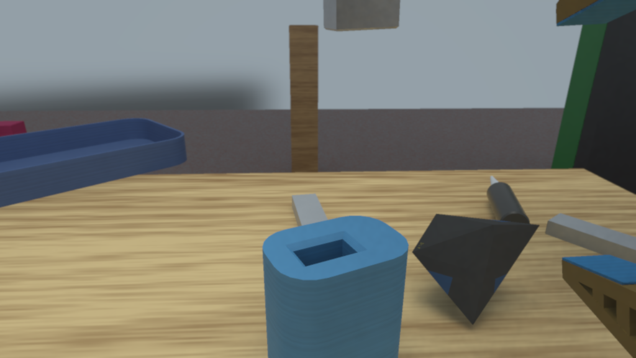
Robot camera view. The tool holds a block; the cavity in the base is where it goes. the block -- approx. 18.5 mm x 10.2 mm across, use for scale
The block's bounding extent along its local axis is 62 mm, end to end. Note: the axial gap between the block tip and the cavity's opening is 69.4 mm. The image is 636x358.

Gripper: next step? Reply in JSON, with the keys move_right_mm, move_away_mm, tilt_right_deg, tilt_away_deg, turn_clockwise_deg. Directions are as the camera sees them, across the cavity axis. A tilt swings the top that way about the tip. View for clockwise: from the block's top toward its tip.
{"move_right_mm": -9.0, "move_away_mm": -2.1, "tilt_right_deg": 2, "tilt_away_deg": 3, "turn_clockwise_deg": -8}
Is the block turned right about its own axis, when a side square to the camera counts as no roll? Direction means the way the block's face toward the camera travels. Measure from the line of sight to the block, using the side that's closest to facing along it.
Yes
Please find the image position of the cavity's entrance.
(325, 247)
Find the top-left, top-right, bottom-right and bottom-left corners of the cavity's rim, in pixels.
(292, 246), (342, 234), (359, 248), (306, 262)
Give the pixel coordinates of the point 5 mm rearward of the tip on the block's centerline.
(361, 9)
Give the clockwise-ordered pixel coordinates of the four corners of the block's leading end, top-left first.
(326, 29), (381, 26), (396, 28), (337, 31)
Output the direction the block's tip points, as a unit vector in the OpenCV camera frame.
[0.03, 0.92, 0.40]
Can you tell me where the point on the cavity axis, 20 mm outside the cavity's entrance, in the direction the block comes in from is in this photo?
(326, 192)
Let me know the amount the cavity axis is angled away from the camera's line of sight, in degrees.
59.7°
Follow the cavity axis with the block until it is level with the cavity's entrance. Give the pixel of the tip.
(352, 245)
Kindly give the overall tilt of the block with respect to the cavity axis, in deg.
3.3°
